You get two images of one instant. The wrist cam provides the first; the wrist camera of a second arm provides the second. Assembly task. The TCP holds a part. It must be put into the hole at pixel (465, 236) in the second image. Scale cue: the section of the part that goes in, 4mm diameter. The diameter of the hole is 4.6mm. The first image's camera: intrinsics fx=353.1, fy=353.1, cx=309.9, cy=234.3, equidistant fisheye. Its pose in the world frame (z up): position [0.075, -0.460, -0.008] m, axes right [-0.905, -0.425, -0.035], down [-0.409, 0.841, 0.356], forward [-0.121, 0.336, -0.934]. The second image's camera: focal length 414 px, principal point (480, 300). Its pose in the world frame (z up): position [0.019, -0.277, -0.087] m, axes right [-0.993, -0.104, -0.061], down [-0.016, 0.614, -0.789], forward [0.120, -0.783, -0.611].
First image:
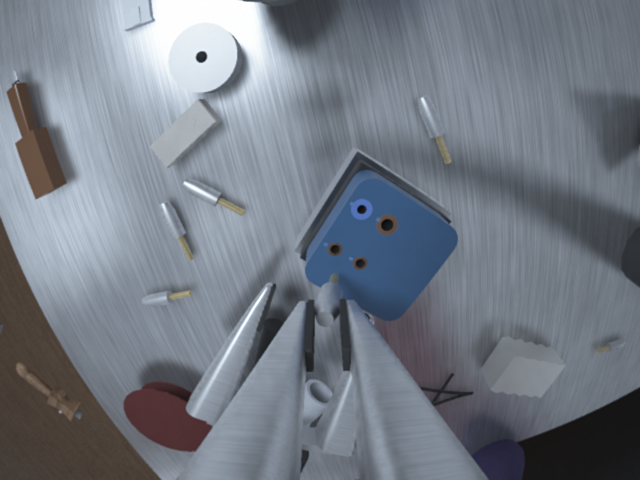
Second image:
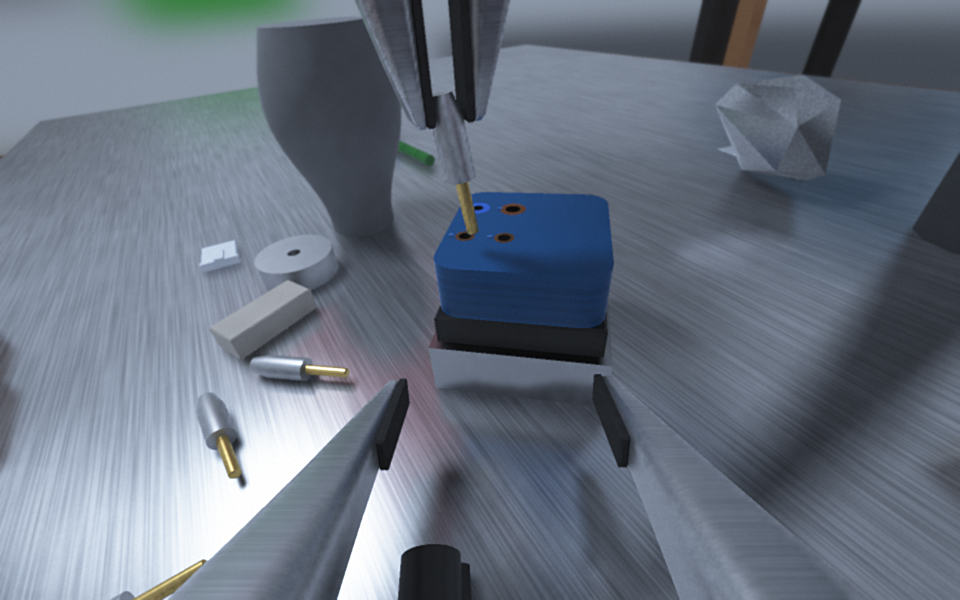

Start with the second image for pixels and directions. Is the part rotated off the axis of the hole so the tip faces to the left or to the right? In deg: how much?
Right, 8°
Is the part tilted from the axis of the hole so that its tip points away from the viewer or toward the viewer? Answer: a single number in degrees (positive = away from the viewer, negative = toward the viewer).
-4
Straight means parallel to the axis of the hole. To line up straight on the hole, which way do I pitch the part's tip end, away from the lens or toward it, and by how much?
Away from the lens, 4°
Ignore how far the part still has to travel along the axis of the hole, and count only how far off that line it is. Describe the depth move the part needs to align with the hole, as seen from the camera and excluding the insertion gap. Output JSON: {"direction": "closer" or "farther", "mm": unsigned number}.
{"direction": "farther", "mm": 10.6}
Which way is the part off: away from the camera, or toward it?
toward
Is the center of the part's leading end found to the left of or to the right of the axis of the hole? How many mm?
Right, 2.9 mm
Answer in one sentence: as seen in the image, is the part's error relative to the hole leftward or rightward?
Its error is rightward.
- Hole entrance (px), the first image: (335, 249)
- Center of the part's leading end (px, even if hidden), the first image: (334, 277)
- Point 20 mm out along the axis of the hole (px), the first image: (336, 268)
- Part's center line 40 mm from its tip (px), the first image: (325, 317)
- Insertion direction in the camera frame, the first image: [0.04, -0.36, 0.93]
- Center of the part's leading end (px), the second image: (473, 233)
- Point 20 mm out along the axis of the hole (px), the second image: (459, 181)
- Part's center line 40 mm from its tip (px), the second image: (442, 99)
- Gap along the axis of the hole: 6.6 mm
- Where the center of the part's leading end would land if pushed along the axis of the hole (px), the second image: (474, 250)
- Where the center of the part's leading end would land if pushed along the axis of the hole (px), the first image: (334, 270)
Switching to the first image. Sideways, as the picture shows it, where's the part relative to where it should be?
Too far left
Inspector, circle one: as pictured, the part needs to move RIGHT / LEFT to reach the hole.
Right
